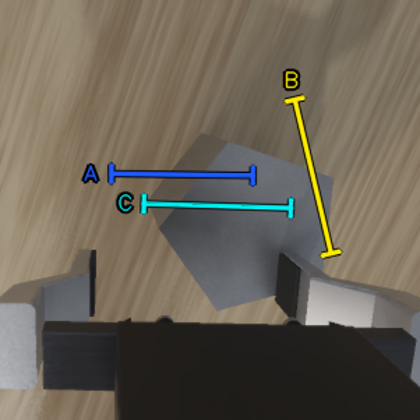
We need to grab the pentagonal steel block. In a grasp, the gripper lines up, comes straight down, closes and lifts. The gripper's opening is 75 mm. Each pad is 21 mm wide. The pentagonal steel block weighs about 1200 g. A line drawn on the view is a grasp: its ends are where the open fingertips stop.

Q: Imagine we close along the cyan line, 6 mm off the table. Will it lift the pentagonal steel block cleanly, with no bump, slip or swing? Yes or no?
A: Yes
